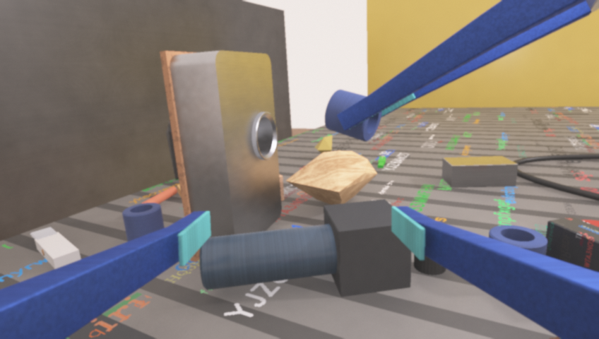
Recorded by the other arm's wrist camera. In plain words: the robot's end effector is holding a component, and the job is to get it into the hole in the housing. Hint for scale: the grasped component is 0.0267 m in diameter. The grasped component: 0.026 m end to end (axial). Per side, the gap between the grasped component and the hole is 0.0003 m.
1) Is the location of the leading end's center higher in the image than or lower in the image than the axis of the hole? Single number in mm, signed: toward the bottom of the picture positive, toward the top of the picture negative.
-17.2

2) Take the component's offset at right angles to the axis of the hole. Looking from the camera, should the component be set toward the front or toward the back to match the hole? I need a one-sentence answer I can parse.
It should be set toward the back.

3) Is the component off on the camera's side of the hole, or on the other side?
the camera's side

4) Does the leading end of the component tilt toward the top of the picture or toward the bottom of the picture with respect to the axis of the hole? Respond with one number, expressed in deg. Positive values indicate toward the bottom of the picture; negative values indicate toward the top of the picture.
-16

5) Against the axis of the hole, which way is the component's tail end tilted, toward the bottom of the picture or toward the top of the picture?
Down

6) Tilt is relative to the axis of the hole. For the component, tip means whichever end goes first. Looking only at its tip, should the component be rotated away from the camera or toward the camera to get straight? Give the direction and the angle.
Toward the camera, 12°

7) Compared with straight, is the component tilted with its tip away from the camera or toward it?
It's tilted with its tip away from the camera.

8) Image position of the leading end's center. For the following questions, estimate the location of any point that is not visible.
(335,109)

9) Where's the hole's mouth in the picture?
(267,136)

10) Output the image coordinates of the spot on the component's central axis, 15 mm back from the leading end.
(356,116)

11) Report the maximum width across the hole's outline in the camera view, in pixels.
39

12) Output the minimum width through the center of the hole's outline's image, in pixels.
17

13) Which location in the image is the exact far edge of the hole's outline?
(275,135)

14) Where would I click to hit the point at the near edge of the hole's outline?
(258,136)

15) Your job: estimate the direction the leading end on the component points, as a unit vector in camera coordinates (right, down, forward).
[-0.81, -0.33, 0.48]

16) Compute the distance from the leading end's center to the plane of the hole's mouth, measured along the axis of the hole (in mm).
50.6

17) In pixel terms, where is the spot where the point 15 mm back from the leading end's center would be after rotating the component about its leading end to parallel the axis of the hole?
(358,109)

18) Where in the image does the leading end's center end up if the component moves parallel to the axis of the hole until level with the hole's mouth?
(264,111)
